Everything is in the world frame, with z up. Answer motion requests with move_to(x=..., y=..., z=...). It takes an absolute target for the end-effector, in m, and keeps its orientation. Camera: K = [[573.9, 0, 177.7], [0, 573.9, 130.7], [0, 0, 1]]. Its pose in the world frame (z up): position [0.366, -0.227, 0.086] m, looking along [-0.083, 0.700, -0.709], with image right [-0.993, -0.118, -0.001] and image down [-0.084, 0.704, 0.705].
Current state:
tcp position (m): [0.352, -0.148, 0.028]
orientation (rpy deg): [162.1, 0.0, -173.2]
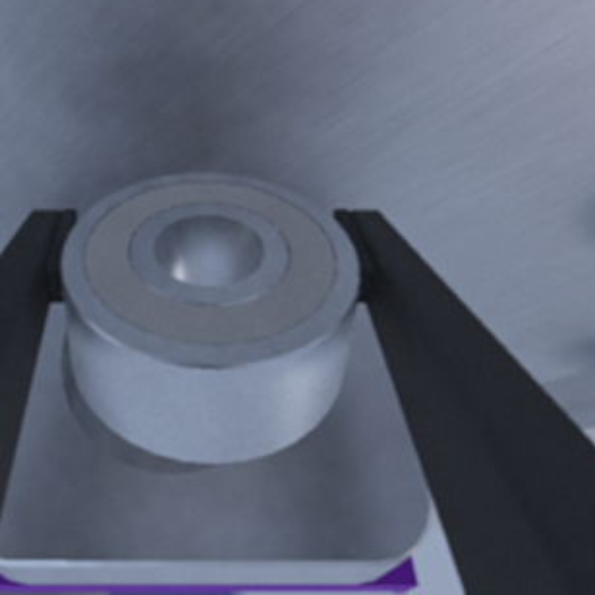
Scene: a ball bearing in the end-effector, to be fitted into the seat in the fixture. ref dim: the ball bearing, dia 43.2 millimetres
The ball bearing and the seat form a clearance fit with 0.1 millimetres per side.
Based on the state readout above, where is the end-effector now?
[0.352, -0.148, 0.028]
